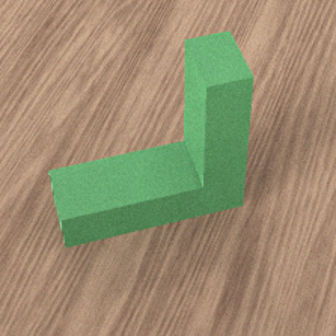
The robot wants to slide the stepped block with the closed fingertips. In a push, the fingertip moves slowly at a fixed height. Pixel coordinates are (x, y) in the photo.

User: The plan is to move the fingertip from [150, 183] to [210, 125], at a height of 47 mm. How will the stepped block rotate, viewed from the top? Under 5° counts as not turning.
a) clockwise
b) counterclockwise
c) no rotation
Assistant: b
